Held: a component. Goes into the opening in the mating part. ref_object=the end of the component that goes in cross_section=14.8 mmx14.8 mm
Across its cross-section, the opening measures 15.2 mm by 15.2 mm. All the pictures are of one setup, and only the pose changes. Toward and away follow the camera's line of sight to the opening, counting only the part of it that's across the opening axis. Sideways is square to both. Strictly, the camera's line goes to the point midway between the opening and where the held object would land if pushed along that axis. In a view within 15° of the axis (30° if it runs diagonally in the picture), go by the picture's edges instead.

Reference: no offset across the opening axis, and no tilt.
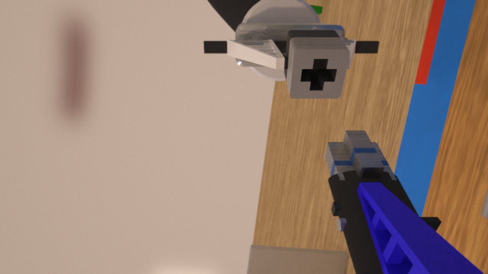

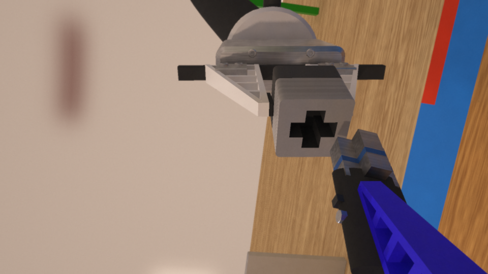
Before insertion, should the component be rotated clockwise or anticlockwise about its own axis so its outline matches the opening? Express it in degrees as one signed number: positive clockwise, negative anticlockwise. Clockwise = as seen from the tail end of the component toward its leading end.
-13.1
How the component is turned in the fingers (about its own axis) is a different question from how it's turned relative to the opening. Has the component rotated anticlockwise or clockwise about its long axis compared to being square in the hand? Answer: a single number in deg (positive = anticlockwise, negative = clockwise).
-13.1
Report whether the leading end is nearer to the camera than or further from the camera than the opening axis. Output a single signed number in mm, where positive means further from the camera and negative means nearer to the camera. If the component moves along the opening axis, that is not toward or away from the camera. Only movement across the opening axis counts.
+5.5
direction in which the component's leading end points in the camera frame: [0.08, -0.62, 0.78]

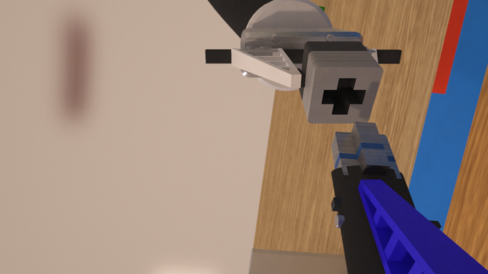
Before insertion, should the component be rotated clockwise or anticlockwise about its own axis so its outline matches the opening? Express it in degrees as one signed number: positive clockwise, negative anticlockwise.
-1.4
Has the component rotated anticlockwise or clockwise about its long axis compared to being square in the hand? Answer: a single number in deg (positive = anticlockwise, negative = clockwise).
-1.7
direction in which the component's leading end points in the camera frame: [0.07, -0.70, 0.71]

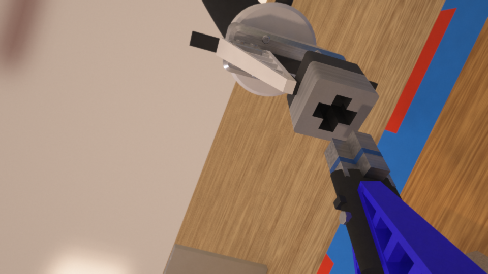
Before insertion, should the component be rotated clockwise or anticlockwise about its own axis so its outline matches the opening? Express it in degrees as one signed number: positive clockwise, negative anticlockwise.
0.0
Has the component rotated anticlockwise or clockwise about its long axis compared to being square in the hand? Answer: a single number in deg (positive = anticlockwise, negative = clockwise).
-16.2
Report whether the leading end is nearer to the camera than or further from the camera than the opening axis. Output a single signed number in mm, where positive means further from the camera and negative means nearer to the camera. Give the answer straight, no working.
-0.1
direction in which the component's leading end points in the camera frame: [0.00, -0.61, 0.80]

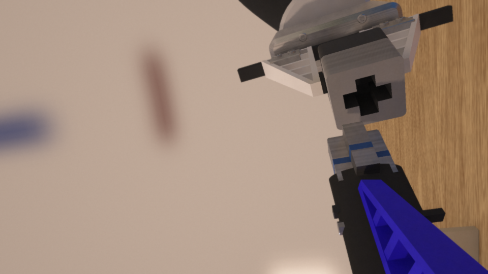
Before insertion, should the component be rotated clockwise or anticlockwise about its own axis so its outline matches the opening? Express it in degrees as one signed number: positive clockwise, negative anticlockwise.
-5.5
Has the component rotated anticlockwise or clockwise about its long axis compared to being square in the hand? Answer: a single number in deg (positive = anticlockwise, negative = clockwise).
+14.6
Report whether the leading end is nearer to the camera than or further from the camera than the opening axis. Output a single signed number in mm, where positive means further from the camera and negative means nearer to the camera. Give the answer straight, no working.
+0.7
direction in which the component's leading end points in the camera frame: [0.00, -0.69, 0.73]

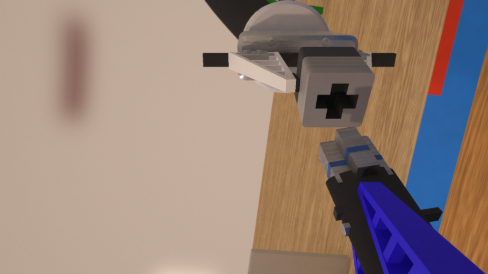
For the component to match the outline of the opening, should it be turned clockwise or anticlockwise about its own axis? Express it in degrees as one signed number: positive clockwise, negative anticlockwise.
+5.6
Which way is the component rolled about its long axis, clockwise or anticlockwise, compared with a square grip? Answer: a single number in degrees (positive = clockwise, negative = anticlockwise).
-5.7
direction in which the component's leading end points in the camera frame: [-0.12, -0.63, 0.77]
